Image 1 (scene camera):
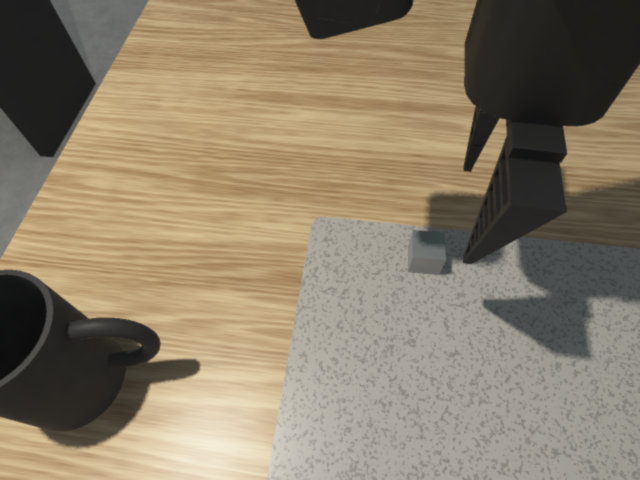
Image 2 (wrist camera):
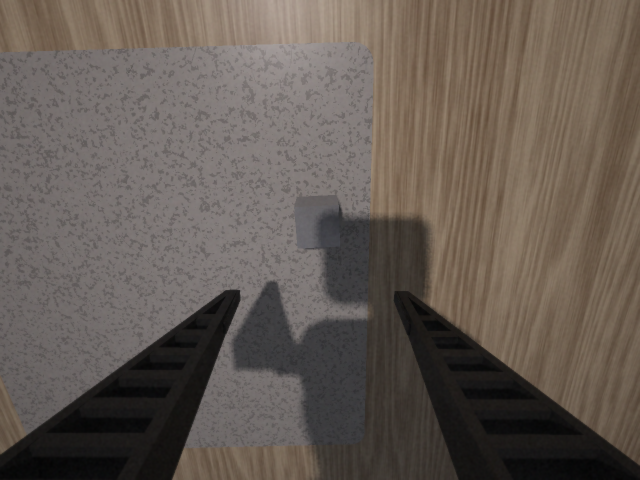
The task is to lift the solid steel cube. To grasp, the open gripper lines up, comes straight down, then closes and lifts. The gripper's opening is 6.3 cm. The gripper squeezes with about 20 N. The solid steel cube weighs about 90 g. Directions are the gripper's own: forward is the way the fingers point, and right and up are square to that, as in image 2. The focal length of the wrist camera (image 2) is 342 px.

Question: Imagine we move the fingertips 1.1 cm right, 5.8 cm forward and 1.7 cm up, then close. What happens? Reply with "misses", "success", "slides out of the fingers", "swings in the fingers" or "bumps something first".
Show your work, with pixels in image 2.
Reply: Open fingertips: (279, 214) and (394, 215)
Their height above the table: 0.9 cm
Way in: clear.
The fingers overlap it by 1.4 cm from their tips.
Width at the pads: 2.2 cm
Once gripped, the pads press on it head-on.
Weight: about 90 g
Center of mass: (317, 220), 0.3 cm horizontally from the middle of where it's gripped
The pads can hold that.
Answer: success

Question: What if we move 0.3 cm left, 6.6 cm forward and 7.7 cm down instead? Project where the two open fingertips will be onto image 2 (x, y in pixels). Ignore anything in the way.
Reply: (264, 347) and (358, 347)

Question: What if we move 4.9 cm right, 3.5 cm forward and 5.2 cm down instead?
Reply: (348, 345) and (460, 345)
